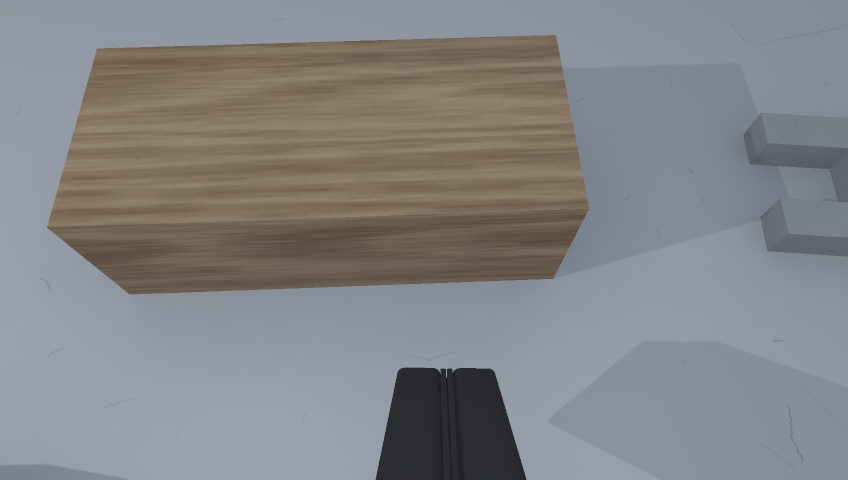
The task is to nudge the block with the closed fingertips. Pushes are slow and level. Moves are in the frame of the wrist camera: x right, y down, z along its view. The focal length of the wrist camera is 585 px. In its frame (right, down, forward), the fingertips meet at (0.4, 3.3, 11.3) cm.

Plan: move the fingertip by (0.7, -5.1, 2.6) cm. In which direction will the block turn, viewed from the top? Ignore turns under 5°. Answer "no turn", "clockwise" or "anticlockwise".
anticlockwise

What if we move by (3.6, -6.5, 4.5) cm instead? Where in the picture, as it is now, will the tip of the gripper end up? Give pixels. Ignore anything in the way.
(572, 120)

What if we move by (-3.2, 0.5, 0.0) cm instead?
(278, 437)

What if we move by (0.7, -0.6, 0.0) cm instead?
(481, 376)
